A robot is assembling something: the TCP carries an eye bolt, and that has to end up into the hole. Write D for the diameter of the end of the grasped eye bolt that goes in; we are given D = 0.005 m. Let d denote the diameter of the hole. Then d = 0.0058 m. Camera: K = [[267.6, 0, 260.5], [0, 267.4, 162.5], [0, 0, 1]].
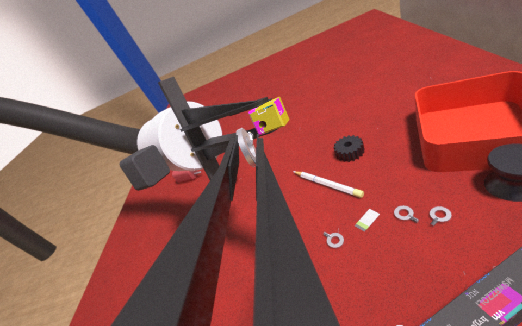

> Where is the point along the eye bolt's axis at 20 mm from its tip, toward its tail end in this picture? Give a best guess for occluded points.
(248, 148)

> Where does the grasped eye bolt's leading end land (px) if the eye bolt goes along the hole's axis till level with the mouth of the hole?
(263, 122)

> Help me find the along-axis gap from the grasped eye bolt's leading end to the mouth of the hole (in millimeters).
31

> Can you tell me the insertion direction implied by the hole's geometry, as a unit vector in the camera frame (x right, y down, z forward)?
[0.28, -0.40, 0.87]

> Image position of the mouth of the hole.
(262, 124)

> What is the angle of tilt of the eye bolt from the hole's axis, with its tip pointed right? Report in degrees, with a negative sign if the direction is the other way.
-16

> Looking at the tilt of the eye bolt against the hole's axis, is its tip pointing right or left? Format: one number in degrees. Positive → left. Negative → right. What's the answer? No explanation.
16

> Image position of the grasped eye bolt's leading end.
(249, 136)

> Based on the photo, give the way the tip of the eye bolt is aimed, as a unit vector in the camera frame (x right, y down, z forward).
[0.00, -0.42, 0.91]

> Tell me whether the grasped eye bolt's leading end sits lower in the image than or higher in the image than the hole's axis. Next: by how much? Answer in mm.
2 mm higher

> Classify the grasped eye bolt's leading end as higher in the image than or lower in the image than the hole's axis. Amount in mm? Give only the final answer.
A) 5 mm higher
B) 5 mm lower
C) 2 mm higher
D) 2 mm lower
C
